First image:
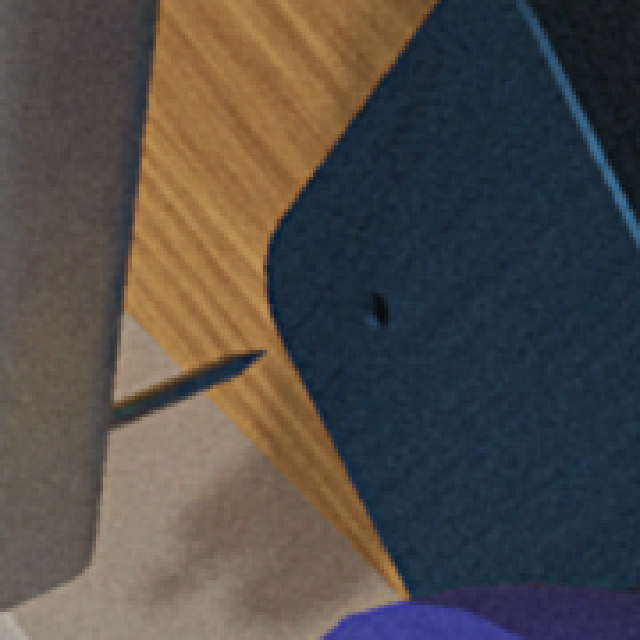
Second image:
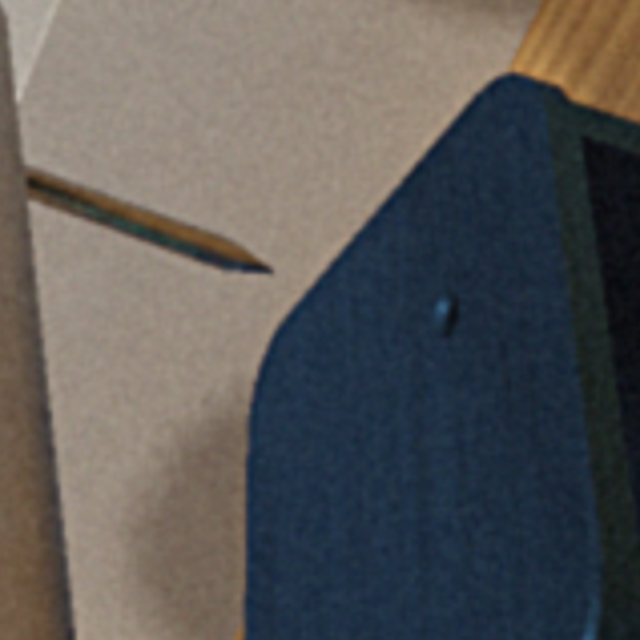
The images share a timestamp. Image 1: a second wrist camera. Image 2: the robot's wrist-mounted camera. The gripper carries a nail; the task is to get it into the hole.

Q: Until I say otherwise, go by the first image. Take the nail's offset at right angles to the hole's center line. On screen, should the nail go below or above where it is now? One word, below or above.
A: below
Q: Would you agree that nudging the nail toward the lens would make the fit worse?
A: Yes
